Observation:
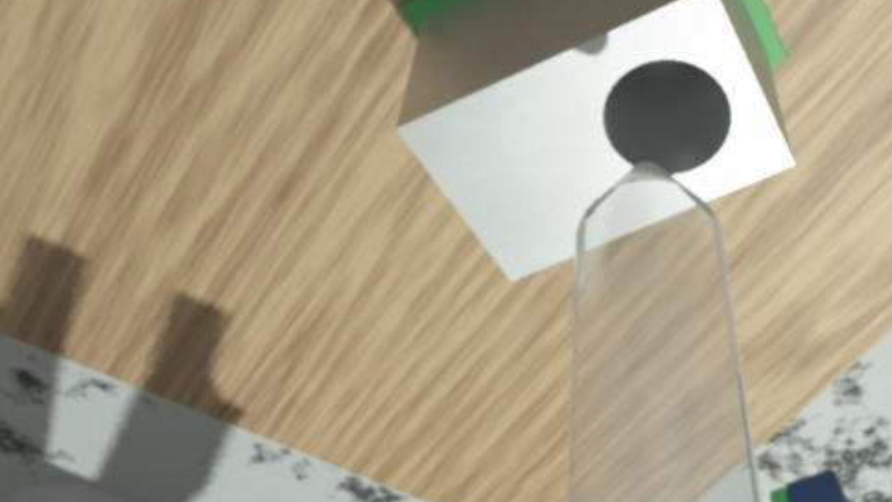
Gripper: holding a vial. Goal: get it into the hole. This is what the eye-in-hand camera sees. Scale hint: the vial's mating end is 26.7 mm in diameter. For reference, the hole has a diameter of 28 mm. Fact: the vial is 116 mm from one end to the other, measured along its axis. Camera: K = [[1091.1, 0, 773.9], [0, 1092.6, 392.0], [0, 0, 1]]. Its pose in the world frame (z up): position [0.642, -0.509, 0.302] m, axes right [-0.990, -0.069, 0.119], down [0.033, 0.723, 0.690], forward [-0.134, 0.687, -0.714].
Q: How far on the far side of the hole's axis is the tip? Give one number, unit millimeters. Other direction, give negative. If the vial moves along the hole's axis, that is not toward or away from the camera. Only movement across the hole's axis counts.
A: -2.6
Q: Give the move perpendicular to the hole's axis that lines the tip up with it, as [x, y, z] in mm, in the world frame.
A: [-5.5, 2.3, 0.0]
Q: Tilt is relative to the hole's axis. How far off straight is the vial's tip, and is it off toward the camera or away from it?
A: 2°, away from the camera
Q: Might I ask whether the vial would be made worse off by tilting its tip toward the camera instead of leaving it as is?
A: No
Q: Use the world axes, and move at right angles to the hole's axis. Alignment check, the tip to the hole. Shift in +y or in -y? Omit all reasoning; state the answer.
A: +y
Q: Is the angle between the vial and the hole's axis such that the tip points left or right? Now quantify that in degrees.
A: 0°
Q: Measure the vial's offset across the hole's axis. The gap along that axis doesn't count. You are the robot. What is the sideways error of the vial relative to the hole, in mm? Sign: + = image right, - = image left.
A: -5.4 mm
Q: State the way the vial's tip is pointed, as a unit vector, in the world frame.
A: [-0.01, 0.04, -1.00]
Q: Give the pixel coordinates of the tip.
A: [646, 176]
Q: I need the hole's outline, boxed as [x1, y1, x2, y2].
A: [602, 59, 732, 175]
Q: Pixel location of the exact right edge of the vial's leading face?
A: [663, 175]
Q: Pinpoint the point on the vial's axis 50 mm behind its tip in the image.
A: [655, 335]
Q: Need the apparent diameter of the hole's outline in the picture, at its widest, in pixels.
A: 130 px
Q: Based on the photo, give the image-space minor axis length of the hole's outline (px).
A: 115 px
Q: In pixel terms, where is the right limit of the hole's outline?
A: [732, 115]
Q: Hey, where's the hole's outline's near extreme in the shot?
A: [663, 59]
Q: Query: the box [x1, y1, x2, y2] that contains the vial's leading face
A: [629, 161, 663, 191]
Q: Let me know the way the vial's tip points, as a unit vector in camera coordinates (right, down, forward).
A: [-0.11, -0.66, 0.74]
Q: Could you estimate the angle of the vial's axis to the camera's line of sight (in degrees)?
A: 30°
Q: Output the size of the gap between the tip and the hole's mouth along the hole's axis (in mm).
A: 26.0 mm
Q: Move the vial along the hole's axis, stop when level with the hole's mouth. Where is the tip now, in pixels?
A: [642, 109]
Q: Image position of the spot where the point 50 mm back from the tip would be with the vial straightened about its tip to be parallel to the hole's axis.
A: [657, 343]
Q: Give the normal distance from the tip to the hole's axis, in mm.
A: 6.0 mm
